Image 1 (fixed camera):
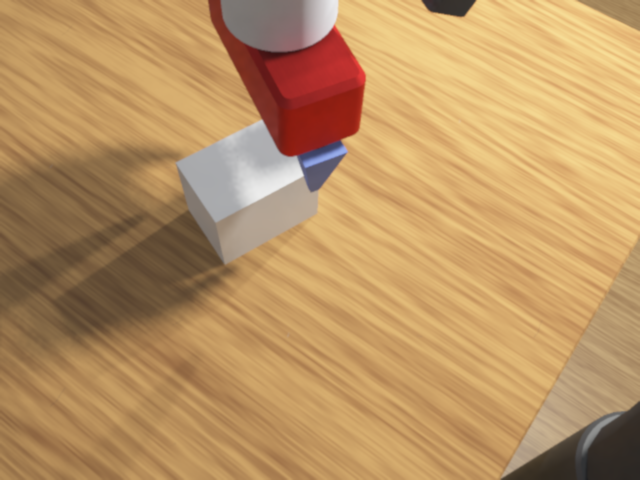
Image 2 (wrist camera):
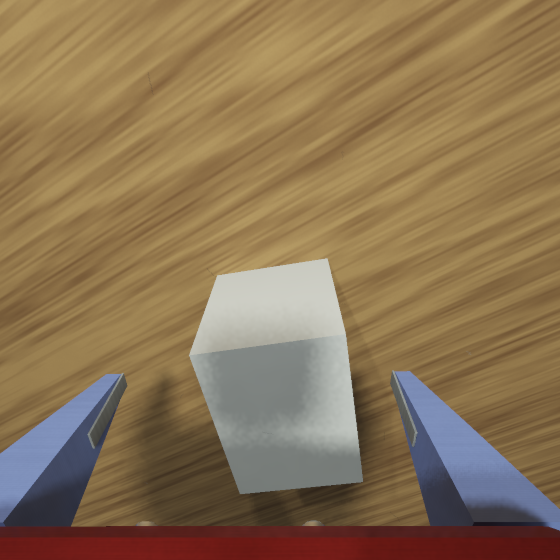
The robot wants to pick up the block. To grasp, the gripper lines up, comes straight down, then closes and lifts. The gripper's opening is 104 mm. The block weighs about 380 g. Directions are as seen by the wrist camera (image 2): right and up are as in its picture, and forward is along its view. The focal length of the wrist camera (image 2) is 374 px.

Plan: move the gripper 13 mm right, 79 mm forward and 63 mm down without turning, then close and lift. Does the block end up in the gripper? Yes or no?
No

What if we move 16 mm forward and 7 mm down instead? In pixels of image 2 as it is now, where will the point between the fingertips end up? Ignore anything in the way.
(259, 384)

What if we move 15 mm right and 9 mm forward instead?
(295, 372)

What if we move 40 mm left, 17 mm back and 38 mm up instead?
(139, 279)

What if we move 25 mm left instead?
(193, 378)

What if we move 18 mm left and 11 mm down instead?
(211, 407)

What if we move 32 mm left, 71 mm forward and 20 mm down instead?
(209, 380)

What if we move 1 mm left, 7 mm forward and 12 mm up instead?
(256, 343)
